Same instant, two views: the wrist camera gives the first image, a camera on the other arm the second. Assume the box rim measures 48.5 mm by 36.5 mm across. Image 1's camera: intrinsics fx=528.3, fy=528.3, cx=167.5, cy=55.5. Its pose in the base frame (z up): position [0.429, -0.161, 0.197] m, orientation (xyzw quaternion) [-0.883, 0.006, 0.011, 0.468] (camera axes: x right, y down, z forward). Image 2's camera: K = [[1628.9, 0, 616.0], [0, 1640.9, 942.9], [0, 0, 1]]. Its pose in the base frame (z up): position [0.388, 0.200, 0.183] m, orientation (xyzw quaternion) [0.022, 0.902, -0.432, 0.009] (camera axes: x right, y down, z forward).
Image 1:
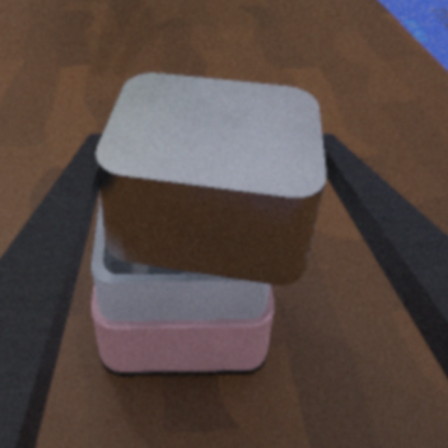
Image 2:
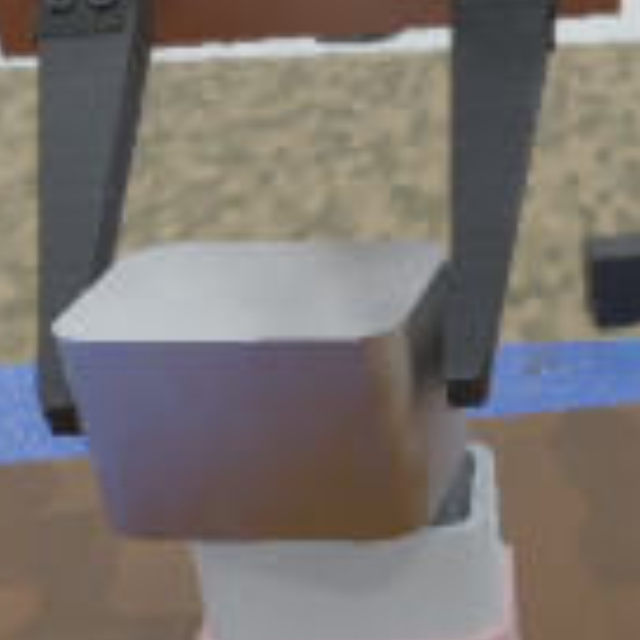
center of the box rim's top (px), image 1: (180, 223)
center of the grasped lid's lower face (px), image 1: (208, 210)
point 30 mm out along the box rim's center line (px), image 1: (179, 147)
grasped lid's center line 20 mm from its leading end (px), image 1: (211, 159)
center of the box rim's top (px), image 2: (346, 490)
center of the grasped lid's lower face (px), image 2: (294, 481)
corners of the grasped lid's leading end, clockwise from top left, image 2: (182, 427), (479, 428), (422, 544), (92, 539)
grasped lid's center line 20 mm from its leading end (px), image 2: (270, 361)
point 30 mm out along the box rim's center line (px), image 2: (319, 307)
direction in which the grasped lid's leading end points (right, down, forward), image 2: [0.06, 0.75, 0.65]
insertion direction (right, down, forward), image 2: [0.03, 0.78, 0.63]
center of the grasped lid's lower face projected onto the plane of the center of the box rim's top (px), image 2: (296, 498)
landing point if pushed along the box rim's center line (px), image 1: (208, 217)
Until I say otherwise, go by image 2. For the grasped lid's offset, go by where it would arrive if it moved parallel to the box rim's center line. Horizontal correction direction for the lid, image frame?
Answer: right
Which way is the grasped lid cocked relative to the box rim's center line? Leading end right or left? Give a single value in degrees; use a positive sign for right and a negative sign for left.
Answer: +2
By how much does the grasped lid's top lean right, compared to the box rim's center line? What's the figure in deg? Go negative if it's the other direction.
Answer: -2
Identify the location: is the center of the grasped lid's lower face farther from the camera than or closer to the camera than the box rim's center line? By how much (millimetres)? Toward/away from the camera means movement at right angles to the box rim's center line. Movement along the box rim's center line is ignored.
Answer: 0.6 mm closer
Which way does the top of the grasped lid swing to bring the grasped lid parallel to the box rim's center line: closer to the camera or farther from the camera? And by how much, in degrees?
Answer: 2 degrees farther
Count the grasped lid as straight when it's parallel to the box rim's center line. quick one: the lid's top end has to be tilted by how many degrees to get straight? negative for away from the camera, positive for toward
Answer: -2°
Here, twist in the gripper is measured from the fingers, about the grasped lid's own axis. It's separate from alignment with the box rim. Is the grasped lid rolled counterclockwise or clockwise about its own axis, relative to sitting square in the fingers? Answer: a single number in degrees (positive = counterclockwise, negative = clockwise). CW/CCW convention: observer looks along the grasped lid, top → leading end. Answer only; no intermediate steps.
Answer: -10
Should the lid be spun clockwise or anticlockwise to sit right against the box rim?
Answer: anticlockwise
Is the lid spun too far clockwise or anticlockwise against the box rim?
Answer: clockwise
